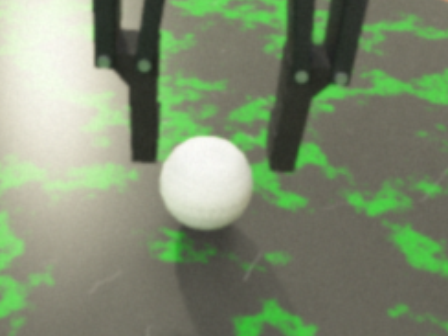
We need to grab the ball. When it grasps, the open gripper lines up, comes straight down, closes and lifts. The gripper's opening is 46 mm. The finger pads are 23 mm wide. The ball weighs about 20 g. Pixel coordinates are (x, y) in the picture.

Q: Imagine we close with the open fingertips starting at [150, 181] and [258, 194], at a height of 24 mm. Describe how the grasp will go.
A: It's held firmly, and lifts cleanly.
